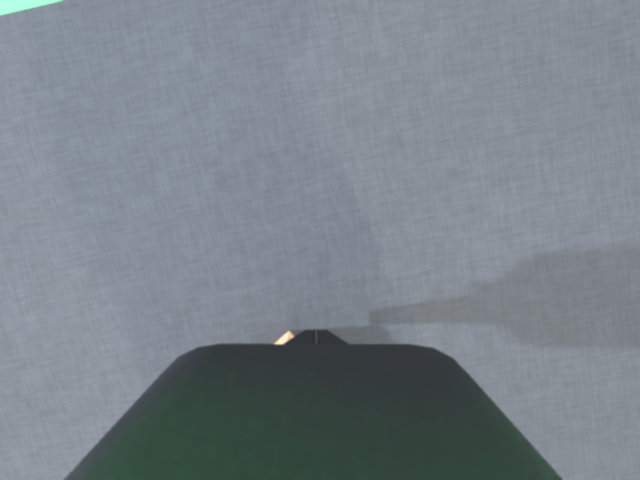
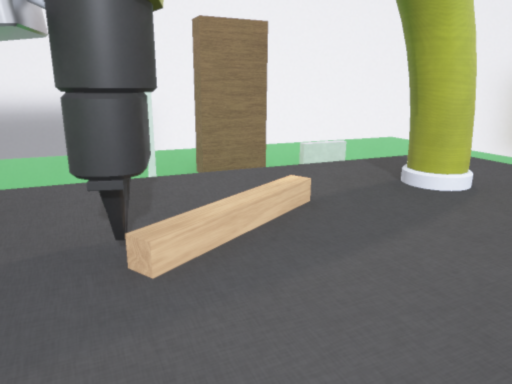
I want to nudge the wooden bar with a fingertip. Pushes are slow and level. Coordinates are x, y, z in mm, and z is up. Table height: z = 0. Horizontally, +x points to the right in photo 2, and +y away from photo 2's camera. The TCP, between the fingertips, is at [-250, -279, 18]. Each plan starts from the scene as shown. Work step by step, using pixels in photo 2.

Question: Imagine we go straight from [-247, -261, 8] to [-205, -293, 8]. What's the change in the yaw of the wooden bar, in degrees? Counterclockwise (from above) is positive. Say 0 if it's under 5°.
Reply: Center of mass: [239, 213]
Path: [133, 241] to [179, 259]
Looking along the push, its line passes 95 mm right of the center of mass.
Pushing on the right turns it counterclockwise.
Answer: 17

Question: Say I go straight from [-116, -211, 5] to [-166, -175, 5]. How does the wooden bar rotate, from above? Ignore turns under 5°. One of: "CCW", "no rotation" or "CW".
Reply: Center of mass: [239, 213]
Path: [292, 224] to [239, 211]
Looking along the push, its line passes 23 mm right of the center of mass.
Pushing on the right turns it counterclockwise.
Answer: CCW

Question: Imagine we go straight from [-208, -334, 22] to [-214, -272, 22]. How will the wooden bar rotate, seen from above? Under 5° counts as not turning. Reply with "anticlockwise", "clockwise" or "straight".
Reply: Center of mass: [239, 213]
Path: [159, 266] to [172, 229]
Looking along the push, its line passes 55 mm left of the center of mass.
Pushing on the left turns it clockwise.
Answer: clockwise

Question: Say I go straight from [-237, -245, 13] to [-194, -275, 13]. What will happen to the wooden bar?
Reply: Center of mass: [239, 213]
Path: [151, 228] to [197, 243]
Looking along the push, its line passes 75 mm right of the center of mass.
Pushing on the right turns it counterclockwise.
Answer: It slides, and turns counterclockwise by about 15° (seen from above).

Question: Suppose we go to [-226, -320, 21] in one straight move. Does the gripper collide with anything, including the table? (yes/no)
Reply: Path of the gripper's tip: [121, 238] to [138, 259]
Height above the table: 18 mm to 21 mm
After 6 mm, a finger hits the wooden bar at [126, 234].
Answer: yes

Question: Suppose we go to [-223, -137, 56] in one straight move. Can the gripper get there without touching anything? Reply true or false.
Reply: Path of the gripper's tip: [121, 238] to [187, 155]
Height above the table: 18 mm to 56 mm
Nothing is in the way.
Answer: true
